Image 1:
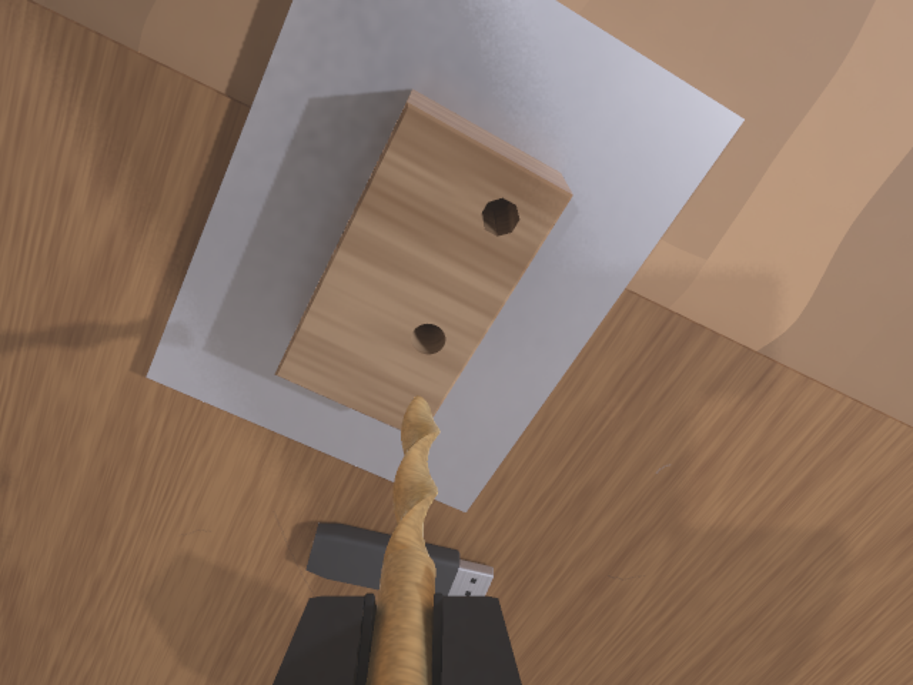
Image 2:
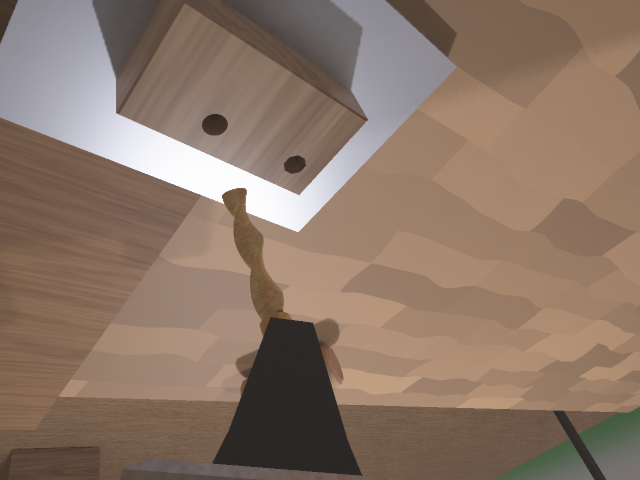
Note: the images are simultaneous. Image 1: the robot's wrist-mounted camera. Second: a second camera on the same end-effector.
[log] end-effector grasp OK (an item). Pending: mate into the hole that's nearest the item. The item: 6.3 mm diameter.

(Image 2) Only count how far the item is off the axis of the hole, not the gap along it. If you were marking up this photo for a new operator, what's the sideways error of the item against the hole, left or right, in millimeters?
Right, 1 mm
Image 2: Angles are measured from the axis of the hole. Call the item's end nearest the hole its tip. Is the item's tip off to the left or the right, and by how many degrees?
The left, 3.3°
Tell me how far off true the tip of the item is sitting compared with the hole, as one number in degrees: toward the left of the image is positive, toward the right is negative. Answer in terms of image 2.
3.3°
